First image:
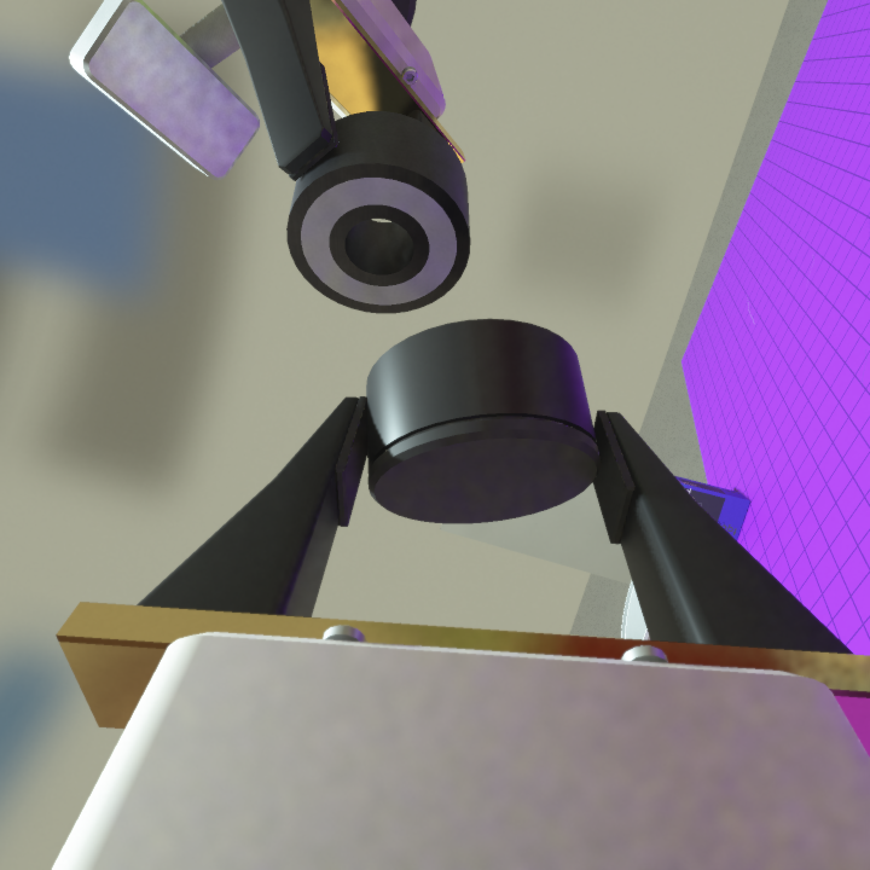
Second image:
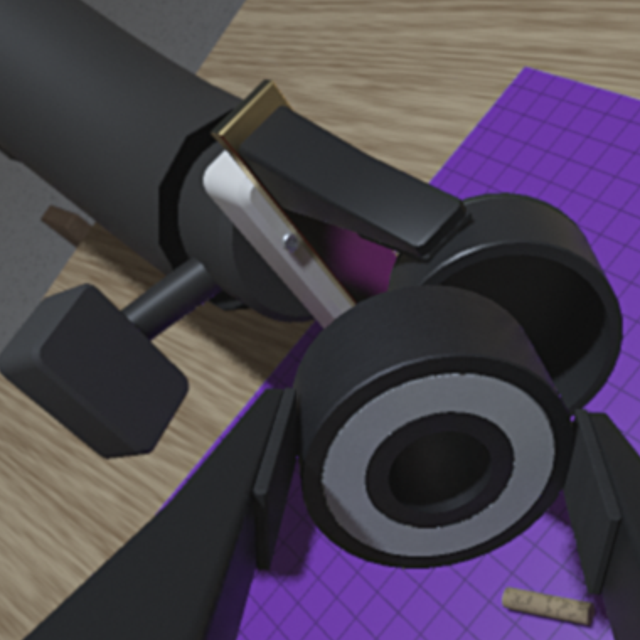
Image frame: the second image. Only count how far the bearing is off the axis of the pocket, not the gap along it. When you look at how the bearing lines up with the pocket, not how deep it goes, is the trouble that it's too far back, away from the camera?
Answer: No
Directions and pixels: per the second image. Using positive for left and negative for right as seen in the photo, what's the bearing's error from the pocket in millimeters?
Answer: +18.1 mm
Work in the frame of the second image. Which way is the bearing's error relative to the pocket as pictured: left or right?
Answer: Left
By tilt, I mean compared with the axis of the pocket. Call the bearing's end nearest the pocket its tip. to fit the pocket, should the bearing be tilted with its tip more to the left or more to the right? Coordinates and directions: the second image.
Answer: right
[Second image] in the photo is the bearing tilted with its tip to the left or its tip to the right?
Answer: left
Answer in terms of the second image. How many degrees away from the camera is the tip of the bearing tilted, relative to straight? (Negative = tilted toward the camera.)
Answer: -2°
